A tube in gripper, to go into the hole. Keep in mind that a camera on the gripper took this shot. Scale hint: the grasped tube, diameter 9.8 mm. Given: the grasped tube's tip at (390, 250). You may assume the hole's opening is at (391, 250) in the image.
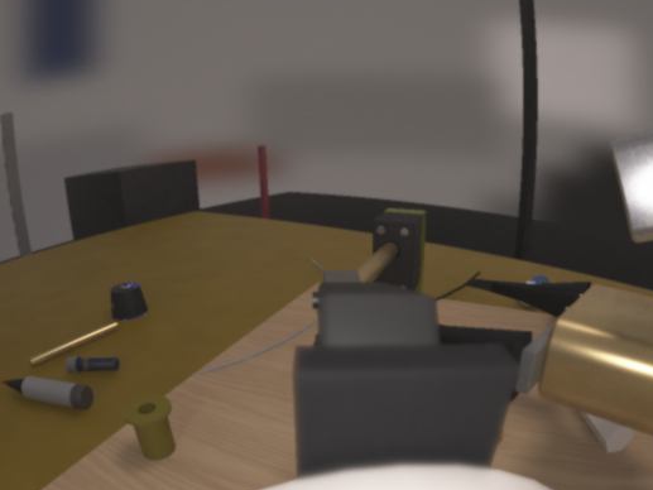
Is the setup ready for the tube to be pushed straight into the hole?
Yes. It's lined up and straight, so guide it straight in.

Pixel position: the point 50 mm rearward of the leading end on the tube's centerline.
(365, 275)

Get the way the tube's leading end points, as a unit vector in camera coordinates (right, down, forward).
[0.40, -0.37, 0.84]

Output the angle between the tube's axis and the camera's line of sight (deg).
20°

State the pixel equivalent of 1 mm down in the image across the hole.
1.6

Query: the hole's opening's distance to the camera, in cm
25.6 cm

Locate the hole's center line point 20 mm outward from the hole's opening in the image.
(383, 258)

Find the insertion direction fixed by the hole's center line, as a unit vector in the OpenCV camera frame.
[0.38, -0.37, 0.85]

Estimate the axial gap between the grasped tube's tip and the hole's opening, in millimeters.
1.5 mm

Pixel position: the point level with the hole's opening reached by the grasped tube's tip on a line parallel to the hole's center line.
(390, 249)
